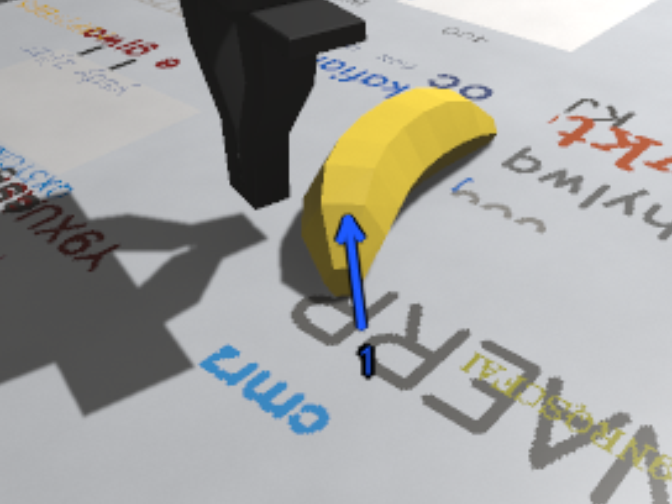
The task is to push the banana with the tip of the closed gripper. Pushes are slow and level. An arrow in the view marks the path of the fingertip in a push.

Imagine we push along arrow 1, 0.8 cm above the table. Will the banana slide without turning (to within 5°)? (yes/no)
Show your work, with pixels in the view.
The push goes from [361, 326] to [347, 219].
In the view, it goes mostly up.
The center of mass is at [392, 163]. Projected to the push's height, it's at [392, 175].
The push's line passes left of the center of mass.
Pushing up, left of the center of mass, turns it clockwise.
Answer: no
